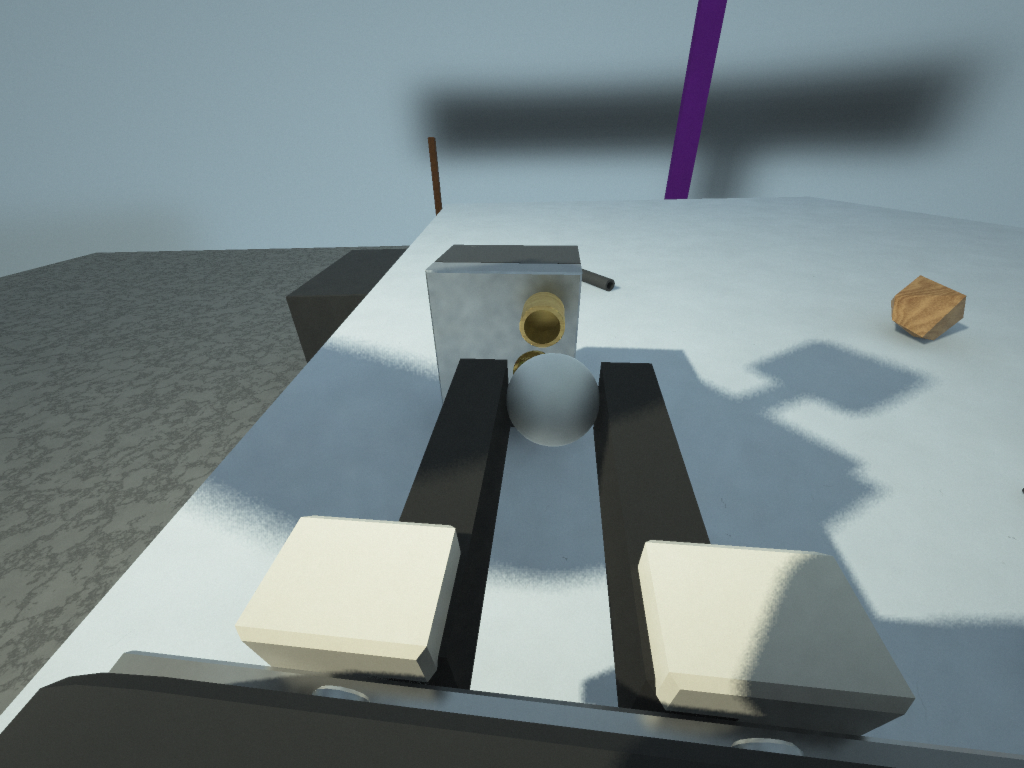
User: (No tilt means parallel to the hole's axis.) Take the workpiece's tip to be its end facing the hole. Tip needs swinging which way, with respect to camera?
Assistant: Toward the camera.

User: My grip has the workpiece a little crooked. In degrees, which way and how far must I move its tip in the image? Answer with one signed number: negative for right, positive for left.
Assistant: -10.8°

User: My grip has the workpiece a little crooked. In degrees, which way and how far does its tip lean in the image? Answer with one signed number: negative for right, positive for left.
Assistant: 10.8°

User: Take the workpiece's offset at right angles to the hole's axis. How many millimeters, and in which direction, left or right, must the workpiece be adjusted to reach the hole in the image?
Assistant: 1.1 mm, right

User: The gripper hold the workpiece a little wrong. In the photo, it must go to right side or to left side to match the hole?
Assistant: Right side

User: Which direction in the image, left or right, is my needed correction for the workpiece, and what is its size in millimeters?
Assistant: Right, 1.1 mm

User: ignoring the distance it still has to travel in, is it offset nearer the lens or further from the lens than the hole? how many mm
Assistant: nearer the lens, 3.6 mm

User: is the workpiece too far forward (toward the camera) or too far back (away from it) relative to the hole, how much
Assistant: too far forward, 3.6 mm
